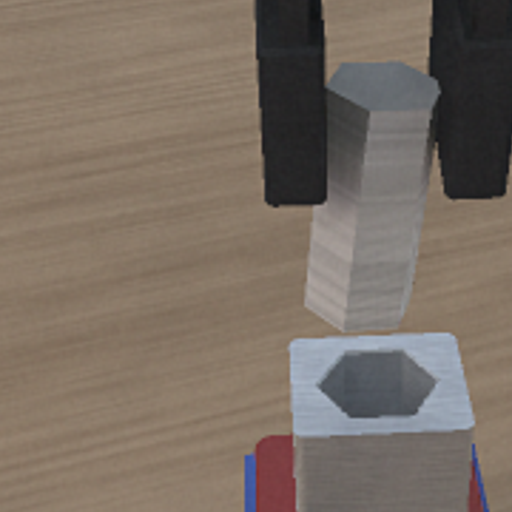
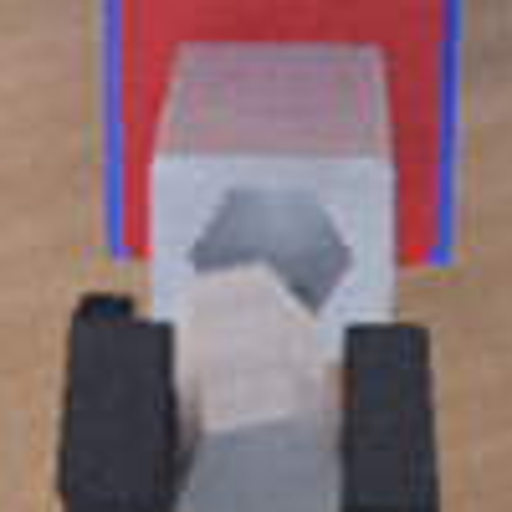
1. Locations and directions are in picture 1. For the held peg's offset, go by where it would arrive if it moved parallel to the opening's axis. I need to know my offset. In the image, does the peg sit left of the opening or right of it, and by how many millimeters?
Left of it, 2.4 mm
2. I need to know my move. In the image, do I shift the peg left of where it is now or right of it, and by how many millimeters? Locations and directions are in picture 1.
Right of it, 2.4 mm
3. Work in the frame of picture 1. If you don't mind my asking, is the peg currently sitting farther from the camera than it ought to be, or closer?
closer
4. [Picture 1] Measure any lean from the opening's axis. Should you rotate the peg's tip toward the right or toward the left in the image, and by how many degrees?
Toward the right, 6°
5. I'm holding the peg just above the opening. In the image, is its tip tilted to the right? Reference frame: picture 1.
No
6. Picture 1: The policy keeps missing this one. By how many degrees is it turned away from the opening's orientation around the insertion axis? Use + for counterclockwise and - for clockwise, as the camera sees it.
11°
